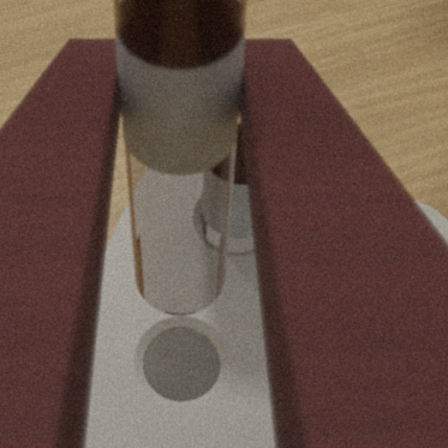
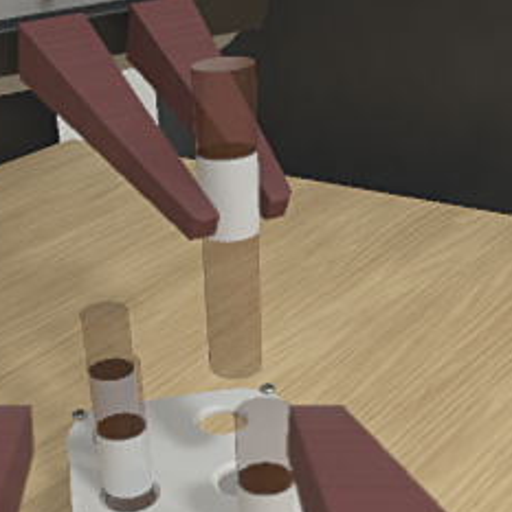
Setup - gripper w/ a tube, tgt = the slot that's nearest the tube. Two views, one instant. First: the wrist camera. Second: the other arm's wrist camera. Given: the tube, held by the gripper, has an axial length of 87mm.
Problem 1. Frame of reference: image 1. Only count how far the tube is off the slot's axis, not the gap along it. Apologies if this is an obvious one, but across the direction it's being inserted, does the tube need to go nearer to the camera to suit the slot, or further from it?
further
